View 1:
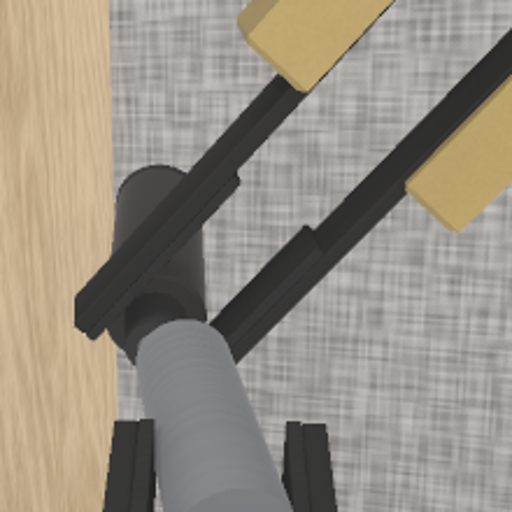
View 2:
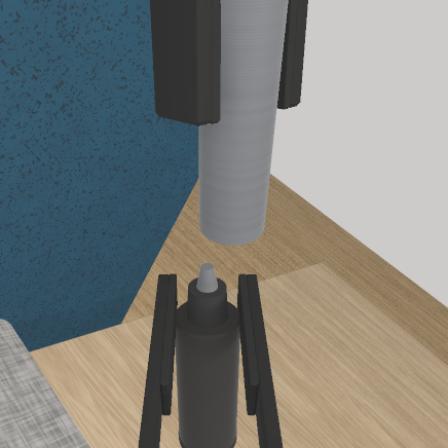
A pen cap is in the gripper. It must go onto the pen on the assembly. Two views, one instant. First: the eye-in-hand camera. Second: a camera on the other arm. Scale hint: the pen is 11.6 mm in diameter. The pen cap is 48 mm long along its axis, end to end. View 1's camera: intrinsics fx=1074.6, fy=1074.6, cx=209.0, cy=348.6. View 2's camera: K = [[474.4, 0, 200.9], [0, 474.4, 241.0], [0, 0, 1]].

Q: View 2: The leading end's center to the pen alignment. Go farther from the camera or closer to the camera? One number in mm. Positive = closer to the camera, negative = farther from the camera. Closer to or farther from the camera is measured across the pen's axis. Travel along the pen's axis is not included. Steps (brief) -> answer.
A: View 2: leading end at [231, 225], pen at [207, 266]
View 1: leading end at [183, 363], pen at [153, 368]
Let g be the gap along the axis, d the offset away from view 2's camera, and s the offset to the right in view 2
s ≈ 5.8 mm
In view 2 it looks 9.1 mm out along the axis: 0.85 g + 0.53 d - 0.01 s = 9.1
In view 1 it looks 4.4 mm across the axis (right is positive): -0.66 d - 0.75 s = 4.4
Solving: g = 19.0 mm, d = -13.3 mm
Answer: -13.3
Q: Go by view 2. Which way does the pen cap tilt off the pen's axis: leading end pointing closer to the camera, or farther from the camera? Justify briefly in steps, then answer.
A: If it were straight, the pen cap would be seen about 63° from end-on
It's seen about 53° from end-on
Its tail end leans 63 - 53 = 10° closer to the camera, so its leading end points farther from the camera
Answer: farther
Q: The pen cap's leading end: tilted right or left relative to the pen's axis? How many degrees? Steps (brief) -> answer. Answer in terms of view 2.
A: Leading end at [231, 225]
30 mm back along its center line: [238, 94]
If it were straight, that would be at [235, 85]
The difference has a component of 2.3 px right
At about 5.37 px/mm, that's 2.3 / 5.37 = 0.4 mm
Its tail end leans asin(0.4 / 30) = 1° that way, so its leading end points left
Answer: 1° left
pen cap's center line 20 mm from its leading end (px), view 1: [201, 425]
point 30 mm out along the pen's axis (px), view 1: [150, 480]
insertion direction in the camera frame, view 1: [-0.03, -0.54, 0.84]
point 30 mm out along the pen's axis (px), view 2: [207, 157]
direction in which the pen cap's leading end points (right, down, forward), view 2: [0.00, 0.77, 0.64]
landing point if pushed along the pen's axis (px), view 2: [229, 295]
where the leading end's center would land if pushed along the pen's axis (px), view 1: [182, 300]
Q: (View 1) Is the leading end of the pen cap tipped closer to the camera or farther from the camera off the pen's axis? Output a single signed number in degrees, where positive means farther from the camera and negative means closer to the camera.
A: 8
